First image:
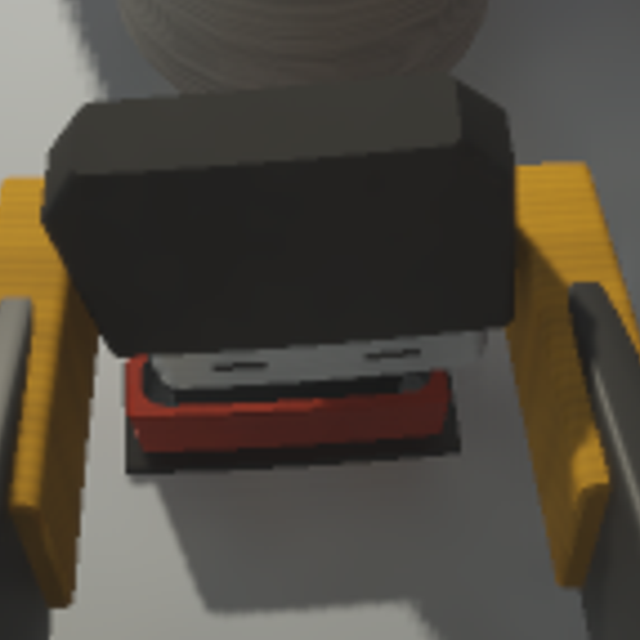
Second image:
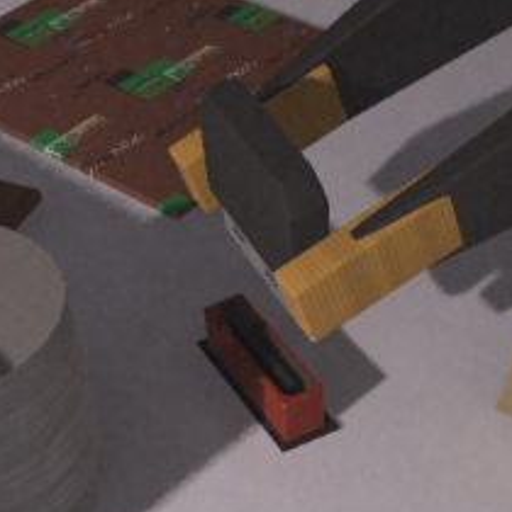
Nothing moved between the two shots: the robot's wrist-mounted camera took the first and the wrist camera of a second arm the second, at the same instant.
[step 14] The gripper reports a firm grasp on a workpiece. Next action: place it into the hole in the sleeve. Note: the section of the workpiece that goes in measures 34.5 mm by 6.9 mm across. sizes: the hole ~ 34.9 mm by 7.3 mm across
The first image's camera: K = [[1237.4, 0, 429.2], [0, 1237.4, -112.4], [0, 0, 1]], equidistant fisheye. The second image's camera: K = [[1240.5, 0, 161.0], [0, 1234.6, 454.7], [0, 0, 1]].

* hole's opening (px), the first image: (286, 372)
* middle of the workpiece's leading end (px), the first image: (319, 351)
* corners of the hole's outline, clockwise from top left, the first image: (140, 351), (427, 335), (435, 389), (141, 407)
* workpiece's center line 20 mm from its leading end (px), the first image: (294, 252)
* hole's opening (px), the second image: (261, 346)
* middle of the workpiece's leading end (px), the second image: (270, 264)
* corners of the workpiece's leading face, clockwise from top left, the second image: (221, 222), (248, 210), (323, 309), (295, 322)
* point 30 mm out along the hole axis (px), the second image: (252, 245)
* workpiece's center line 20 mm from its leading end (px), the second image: (264, 199)
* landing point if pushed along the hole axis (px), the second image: (275, 327)
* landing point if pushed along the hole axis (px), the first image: (320, 415)

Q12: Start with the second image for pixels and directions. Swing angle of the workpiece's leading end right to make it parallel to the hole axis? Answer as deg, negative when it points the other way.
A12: -1

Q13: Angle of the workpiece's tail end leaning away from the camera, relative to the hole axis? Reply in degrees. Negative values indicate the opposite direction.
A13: -7

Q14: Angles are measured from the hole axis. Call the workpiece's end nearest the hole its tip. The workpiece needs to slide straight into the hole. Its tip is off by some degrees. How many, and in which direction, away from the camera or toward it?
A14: 7 degrees, away from the camera.

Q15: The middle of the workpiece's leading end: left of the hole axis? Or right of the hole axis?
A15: right

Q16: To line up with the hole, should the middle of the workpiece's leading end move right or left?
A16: left

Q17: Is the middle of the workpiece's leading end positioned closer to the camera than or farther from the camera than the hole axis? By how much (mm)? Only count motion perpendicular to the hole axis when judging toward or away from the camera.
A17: 6 mm farther

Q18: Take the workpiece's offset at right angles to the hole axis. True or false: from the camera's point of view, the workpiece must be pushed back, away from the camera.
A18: False

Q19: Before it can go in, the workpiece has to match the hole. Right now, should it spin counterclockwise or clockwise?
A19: counterclockwise
